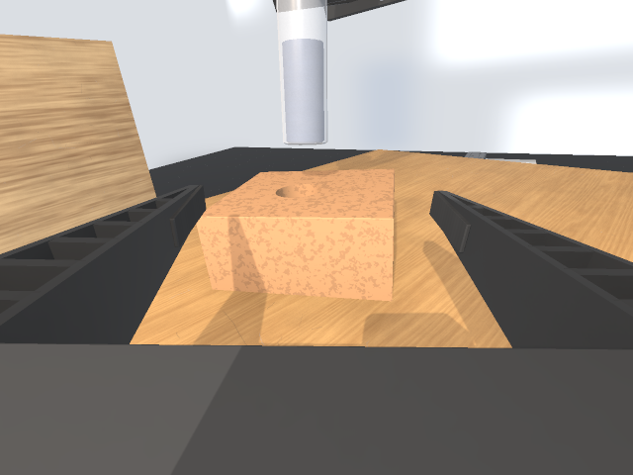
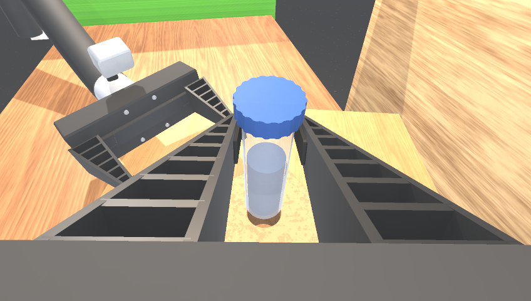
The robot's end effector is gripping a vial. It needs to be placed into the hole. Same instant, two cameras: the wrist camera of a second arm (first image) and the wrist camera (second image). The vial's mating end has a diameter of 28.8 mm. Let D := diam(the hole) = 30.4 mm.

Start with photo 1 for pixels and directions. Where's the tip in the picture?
(305, 143)
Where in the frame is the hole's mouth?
(298, 190)
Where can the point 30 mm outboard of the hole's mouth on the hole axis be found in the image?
(293, 144)
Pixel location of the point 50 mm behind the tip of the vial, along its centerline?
(303, 56)
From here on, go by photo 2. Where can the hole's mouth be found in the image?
(264, 212)
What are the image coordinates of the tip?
(263, 202)
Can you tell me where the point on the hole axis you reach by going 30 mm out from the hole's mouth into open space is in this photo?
(264, 191)
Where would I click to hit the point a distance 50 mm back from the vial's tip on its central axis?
(266, 163)
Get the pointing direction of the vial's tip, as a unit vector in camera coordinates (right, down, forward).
[-0.03, 0.64, 0.77]
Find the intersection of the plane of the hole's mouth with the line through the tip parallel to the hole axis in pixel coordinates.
(263, 221)
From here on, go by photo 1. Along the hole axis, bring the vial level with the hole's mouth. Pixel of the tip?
(309, 186)
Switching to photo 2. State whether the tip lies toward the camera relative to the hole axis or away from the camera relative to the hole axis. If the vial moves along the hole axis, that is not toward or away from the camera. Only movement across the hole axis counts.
toward
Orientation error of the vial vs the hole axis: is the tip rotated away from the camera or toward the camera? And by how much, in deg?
away, 6°
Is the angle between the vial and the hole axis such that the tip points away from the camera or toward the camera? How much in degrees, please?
away, 6°
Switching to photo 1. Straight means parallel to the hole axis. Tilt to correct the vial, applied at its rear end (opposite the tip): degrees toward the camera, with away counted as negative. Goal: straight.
4°
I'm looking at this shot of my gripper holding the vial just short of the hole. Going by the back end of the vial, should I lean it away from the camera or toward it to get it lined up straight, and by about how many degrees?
Toward the camera, 4°
